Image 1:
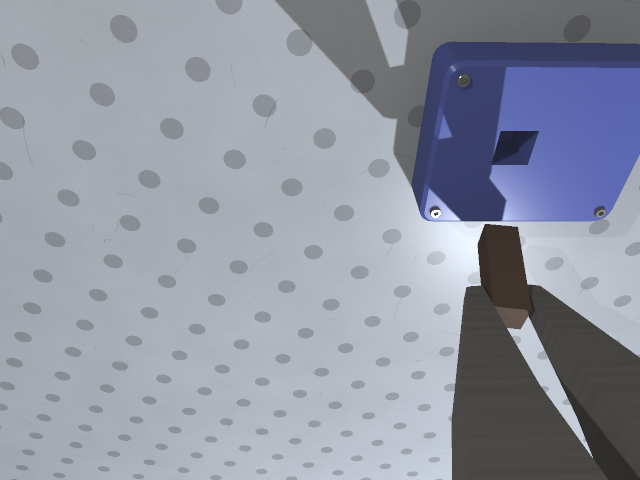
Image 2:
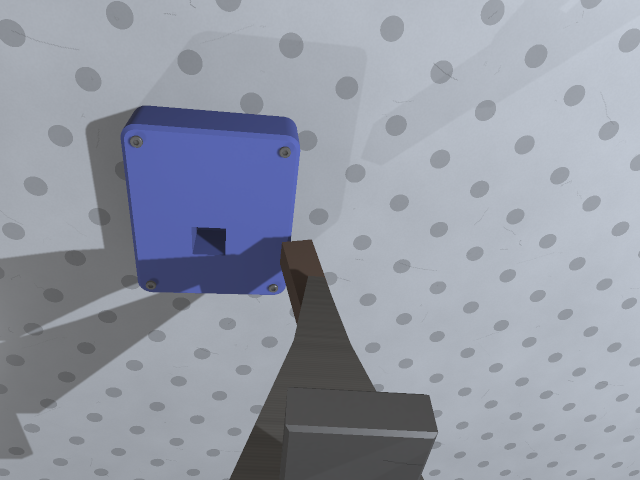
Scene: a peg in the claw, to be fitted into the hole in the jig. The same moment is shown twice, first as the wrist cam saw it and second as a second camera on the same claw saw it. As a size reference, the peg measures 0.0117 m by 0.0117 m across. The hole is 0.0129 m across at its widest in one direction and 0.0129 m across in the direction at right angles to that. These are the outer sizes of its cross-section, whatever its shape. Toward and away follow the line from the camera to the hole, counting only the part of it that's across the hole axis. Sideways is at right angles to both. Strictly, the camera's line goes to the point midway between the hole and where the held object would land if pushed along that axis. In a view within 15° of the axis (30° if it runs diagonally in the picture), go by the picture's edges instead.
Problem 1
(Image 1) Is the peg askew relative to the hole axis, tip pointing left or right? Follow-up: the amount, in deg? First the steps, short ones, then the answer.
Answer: Tip at (497, 235)
30 mm back along its center line: (505, 302)
If it were straight, that would be at (525, 293)
The difference has a component of 23.0 px left
At about 3.17 px/mm, that's 23.0 / 3.17 = 7.3 mm
Its back end leans asin(7.3 / 30) = 14° that way, so its tip points right
Answer: Right, 14°
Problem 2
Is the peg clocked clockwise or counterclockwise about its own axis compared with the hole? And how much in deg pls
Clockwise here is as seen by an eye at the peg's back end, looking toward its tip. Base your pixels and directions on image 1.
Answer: Counterclockwise, 1°
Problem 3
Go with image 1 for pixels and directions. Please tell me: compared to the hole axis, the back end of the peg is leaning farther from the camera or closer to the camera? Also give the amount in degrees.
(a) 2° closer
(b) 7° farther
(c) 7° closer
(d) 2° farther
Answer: d
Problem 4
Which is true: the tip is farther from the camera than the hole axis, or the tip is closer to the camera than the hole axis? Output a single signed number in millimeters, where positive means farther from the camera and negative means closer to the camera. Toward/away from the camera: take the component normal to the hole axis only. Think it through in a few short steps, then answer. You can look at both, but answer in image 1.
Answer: Image 1: tip at (497, 235), hole at (514, 148)
Image 2: tip at (295, 251), hole at (208, 241)
Let g be the gap along the axis, d the offset away from image 1's camera, and s the offset to the right in image 1
s ≈ -19.7 mm
In image 1 it looks 23.6 mm out along the axis: 0.59 g + 0.8 d + 0.08 s = 23.6
In image 2 it looks -1.1 mm out along the axis: 0.58 g - 0.58 d - 0.58 s = -1.1
Solving: g = 5.7 mm, d = 27.3 mm
Answer: 27.3
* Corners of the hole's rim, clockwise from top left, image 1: (500, 130), (539, 130), (527, 164), (491, 164)
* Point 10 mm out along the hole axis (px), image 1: (525, 163)
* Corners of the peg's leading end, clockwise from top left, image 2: (281, 242), (311, 239), (308, 260), (279, 263)
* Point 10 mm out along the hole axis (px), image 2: (206, 256)
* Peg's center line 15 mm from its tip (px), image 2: (304, 280)
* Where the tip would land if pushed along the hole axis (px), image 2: (294, 243)
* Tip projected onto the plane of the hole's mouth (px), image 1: (492, 226)
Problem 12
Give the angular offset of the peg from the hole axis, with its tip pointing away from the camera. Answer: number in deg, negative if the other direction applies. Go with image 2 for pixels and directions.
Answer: -10
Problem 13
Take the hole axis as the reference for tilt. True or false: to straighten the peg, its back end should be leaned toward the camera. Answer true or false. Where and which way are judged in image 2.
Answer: true
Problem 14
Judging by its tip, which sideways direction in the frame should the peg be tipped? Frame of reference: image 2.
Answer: Right
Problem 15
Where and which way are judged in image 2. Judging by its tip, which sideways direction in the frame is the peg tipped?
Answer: Left
